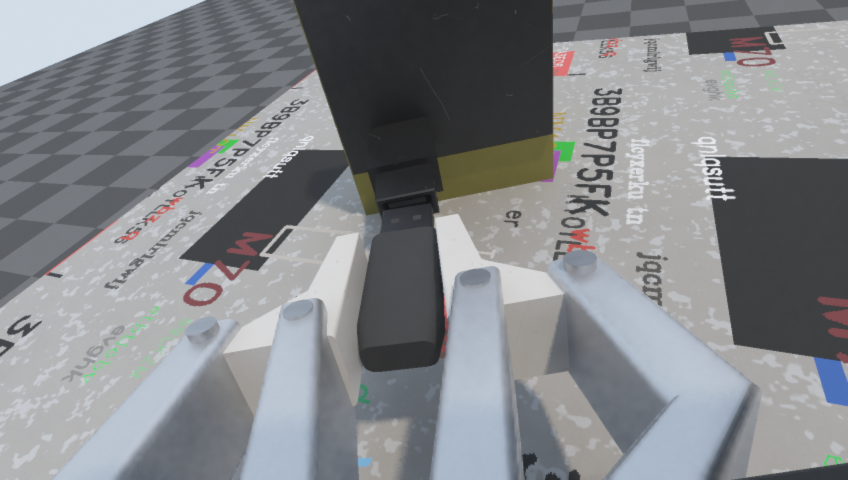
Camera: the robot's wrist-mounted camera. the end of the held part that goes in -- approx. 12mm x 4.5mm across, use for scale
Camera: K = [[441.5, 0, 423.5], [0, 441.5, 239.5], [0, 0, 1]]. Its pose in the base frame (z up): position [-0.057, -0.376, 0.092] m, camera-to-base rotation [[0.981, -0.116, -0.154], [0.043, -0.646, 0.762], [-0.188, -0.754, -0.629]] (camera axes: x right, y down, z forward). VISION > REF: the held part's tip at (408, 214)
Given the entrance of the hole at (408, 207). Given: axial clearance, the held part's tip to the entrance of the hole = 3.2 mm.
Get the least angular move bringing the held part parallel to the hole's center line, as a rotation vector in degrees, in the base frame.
[4, 1, 4]
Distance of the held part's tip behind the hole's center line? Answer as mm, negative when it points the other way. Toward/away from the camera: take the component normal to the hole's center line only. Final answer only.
-0.1
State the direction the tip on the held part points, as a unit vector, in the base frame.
[-0.05, 1.00, -0.08]
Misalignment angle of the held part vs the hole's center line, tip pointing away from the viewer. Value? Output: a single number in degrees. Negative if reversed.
4
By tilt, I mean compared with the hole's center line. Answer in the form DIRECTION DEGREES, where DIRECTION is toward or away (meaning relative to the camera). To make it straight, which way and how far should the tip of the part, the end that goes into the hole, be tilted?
toward 4
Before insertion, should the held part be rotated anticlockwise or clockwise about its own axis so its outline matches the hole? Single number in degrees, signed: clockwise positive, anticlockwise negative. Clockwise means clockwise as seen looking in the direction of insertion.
-1
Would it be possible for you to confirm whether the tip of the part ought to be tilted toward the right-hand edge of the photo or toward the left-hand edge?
It ought to be tilted toward the left-hand edge.
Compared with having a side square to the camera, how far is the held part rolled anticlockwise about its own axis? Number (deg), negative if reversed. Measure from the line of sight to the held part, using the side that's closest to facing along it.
15
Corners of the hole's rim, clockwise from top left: (381, 203), (430, 193), (434, 210), (386, 220)
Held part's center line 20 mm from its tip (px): (405, 264)
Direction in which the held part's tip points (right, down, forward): [0.01, -0.58, 0.81]
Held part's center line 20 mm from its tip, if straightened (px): (412, 268)
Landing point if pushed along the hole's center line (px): (408, 206)
